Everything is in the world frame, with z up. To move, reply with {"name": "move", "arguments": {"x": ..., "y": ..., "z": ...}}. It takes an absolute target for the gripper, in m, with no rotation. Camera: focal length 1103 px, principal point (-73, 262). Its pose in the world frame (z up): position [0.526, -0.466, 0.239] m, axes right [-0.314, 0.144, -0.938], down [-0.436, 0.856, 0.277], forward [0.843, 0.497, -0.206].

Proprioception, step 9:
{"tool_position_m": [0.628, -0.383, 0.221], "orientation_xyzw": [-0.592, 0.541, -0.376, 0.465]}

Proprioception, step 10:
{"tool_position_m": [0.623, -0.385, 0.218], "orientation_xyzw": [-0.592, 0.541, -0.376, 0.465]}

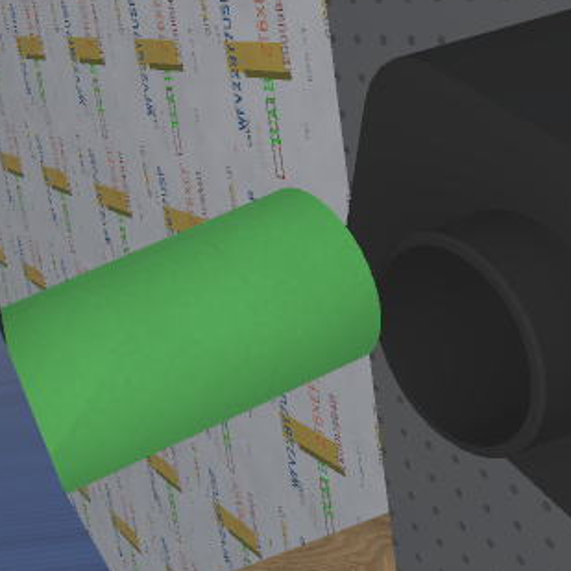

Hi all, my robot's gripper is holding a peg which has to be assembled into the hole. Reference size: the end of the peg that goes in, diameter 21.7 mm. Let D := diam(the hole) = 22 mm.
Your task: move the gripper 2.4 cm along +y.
{"name": "move", "arguments": {"x": 0.623, "y": -0.361, "z": 0.218}}
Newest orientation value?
[-0.592, 0.541, -0.376, 0.465]
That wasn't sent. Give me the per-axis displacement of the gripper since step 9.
[-0.005, -0.002, -0.003]
